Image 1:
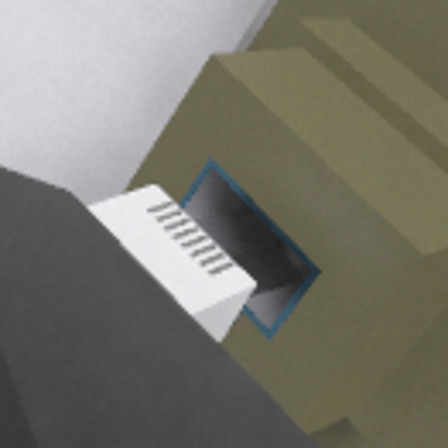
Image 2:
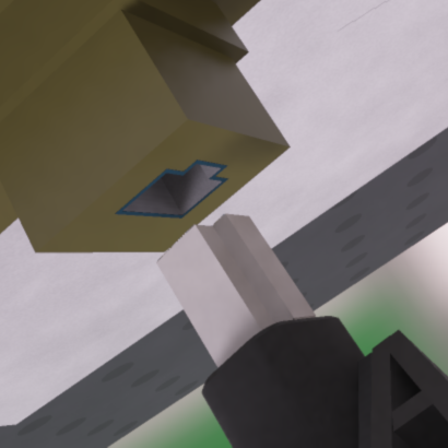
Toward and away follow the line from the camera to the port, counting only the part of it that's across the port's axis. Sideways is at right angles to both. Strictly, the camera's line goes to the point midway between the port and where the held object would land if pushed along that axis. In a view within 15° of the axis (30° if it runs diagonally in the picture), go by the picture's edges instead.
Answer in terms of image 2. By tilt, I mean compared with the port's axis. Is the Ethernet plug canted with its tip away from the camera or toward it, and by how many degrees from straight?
Tip away from the camera, 5°
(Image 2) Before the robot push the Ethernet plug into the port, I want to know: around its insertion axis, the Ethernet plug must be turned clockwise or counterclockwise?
Clockwise
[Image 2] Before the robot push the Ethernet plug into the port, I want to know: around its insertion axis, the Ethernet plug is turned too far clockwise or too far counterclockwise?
Too far counterclockwise
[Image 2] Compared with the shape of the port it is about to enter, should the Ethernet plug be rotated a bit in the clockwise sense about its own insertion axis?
Yes
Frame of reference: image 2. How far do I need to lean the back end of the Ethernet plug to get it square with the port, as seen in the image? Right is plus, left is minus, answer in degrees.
-2°
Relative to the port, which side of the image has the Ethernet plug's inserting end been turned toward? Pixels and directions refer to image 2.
Left
